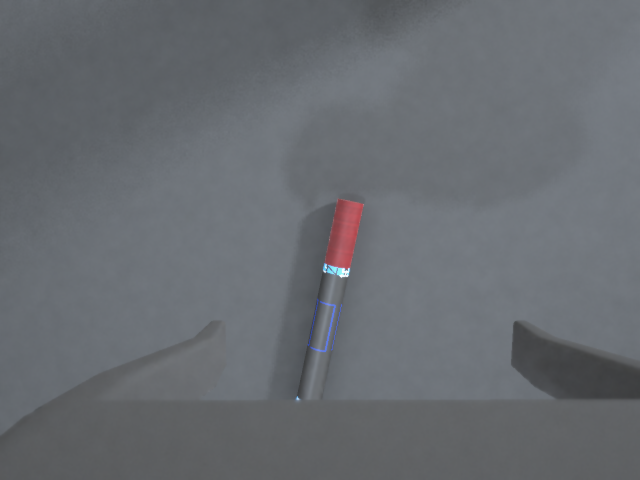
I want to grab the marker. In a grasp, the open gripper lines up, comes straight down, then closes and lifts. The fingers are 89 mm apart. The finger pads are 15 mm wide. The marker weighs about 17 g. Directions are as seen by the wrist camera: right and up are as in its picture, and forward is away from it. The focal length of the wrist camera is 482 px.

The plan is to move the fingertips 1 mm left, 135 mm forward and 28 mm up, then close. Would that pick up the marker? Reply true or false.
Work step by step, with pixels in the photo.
Open fingertips: [268, 247] and [418, 248]
Their height above the table: 19 mm
Way in: clear.
Between the pads: nothing. They close 2 mm short of it.
Answer: false

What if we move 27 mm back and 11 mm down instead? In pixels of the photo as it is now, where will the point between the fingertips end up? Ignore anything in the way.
[380, 410]

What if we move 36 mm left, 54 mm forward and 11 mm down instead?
[270, 343]
